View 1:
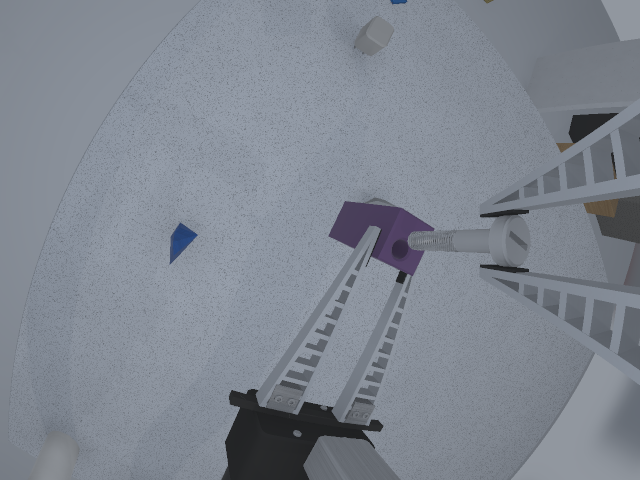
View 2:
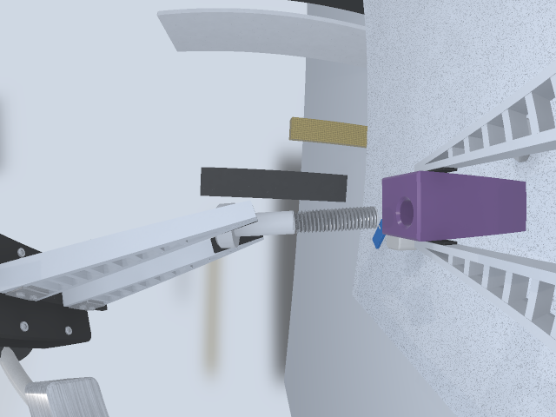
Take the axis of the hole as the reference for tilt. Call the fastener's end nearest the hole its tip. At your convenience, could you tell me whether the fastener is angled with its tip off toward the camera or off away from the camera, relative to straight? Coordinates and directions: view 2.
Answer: Toward
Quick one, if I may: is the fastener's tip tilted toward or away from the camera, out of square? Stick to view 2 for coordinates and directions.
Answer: Toward
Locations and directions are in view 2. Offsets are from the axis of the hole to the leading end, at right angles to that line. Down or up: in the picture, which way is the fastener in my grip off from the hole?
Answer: down
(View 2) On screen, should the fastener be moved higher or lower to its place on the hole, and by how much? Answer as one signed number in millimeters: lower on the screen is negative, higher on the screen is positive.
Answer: +1.7 mm
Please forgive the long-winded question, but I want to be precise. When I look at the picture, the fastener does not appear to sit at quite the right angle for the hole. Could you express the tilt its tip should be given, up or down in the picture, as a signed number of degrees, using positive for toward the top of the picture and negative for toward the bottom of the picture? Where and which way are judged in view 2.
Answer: -3°
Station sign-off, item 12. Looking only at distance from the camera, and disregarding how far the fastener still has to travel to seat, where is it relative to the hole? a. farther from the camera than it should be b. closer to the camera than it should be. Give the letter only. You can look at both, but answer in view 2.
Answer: a
